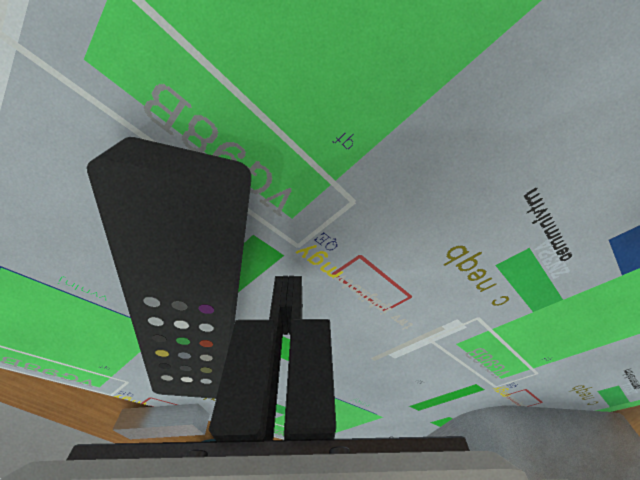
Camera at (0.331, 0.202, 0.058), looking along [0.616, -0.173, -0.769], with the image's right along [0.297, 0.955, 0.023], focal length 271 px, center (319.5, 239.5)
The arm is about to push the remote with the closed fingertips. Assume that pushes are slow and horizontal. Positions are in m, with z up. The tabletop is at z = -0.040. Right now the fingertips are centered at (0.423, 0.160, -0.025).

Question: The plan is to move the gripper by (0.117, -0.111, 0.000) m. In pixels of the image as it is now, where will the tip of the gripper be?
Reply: (214, 408)

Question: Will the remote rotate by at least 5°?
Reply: No.
